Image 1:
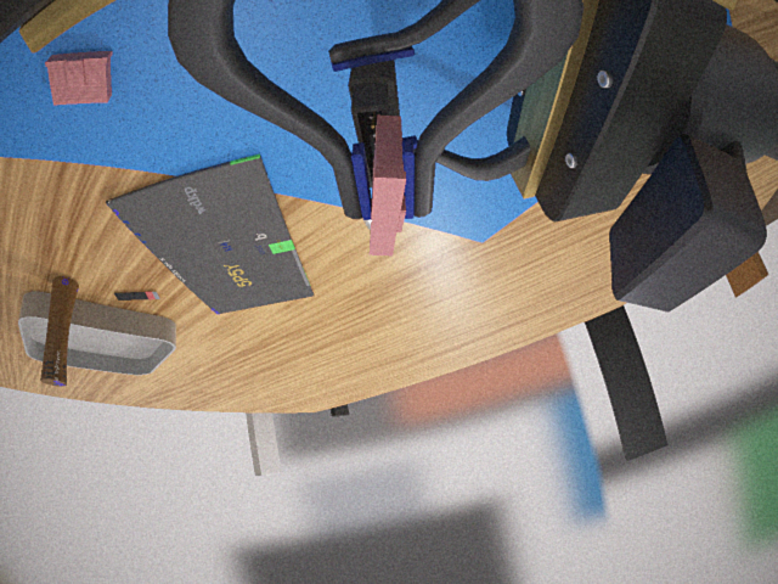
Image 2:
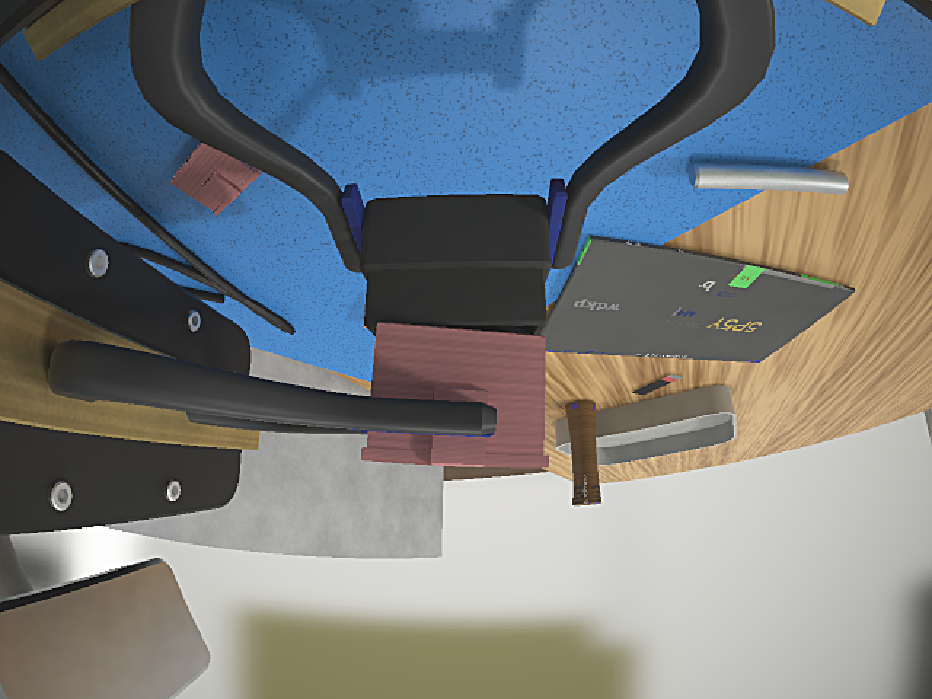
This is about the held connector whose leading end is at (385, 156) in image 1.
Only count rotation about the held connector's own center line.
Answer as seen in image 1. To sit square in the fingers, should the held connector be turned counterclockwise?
yes
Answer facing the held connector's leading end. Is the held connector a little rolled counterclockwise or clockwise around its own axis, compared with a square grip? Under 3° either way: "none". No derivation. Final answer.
counterclockwise
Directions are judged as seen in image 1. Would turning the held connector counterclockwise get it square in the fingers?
yes
